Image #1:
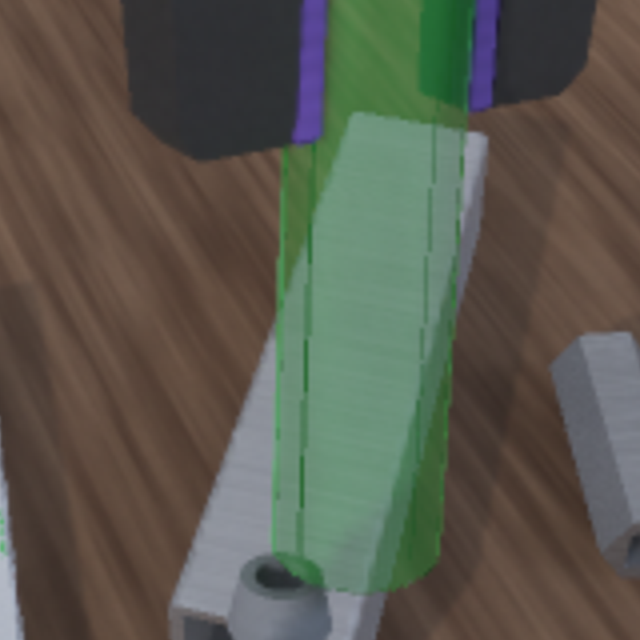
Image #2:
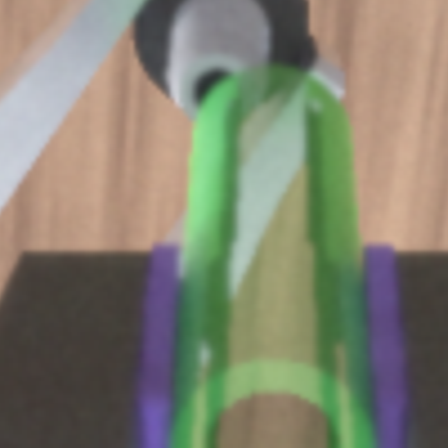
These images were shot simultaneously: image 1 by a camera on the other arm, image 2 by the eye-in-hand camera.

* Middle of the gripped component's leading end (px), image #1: (355, 547)
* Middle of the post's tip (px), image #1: (281, 575)
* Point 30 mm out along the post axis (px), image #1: (297, 69)
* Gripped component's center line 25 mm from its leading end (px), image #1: (374, 126)
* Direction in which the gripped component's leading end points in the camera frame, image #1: [-0.03, 0.96, 0.27]
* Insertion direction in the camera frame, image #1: [-0.03, 0.96, 0.27]
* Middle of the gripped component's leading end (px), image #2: (272, 140)
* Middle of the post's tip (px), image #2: (217, 92)
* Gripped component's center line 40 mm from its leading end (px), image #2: (272, 392)
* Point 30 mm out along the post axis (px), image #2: (208, 261)
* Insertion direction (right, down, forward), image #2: [0.00, -0.37, 0.93]
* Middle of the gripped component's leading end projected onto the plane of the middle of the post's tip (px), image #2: (272, 130)
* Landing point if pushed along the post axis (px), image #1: (353, 578)
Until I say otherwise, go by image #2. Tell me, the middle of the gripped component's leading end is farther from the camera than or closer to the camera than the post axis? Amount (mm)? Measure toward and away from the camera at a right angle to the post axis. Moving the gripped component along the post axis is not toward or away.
Farther, 2.3 mm
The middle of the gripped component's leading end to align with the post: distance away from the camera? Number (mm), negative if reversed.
-2.3
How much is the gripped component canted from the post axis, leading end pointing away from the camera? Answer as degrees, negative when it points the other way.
0.0
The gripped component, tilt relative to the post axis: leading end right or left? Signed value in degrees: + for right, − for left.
0.0
